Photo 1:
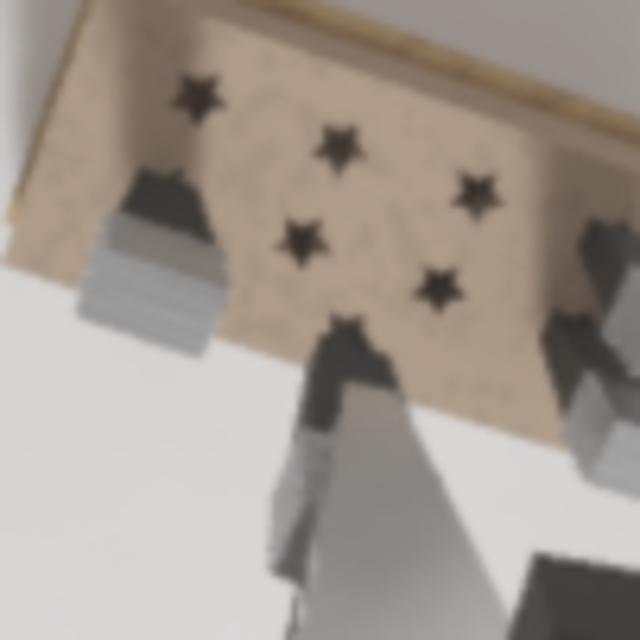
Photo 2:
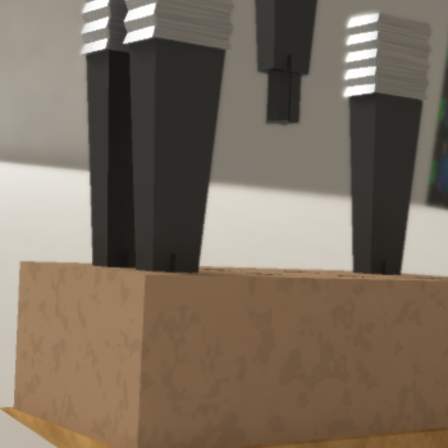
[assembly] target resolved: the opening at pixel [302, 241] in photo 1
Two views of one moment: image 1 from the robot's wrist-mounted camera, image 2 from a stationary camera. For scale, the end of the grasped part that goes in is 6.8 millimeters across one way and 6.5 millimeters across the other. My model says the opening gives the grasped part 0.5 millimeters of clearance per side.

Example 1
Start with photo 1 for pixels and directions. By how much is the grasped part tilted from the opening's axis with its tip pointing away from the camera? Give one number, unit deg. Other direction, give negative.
-1.7

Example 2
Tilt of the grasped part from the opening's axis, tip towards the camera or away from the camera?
Towards

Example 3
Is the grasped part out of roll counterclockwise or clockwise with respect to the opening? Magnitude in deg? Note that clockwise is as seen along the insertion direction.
Hard to tell from this view: probably between 16.0° clockwise and 13.0° counterclockwise. A closer look or another angle would help.

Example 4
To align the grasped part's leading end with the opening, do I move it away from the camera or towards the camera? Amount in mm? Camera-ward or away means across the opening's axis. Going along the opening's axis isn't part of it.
5 mm towards
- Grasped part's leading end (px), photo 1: (345, 333)
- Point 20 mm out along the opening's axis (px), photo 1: (310, 282)
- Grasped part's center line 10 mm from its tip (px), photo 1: (347, 362)
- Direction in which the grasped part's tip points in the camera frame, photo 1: [-0.03, -0.20, 0.98]
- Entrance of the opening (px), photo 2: (301, 272)
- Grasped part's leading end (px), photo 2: (281, 122)
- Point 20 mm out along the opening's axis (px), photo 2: (306, 169)
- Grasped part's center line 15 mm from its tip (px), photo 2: (284, 46)
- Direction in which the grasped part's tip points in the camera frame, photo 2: [-0.04, 1.00, -0.03]
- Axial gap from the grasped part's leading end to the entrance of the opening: 29 mm
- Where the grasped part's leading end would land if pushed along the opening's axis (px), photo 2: (273, 270)
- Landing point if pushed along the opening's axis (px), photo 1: (330, 269)

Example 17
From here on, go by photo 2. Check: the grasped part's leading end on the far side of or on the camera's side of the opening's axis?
Camera's side
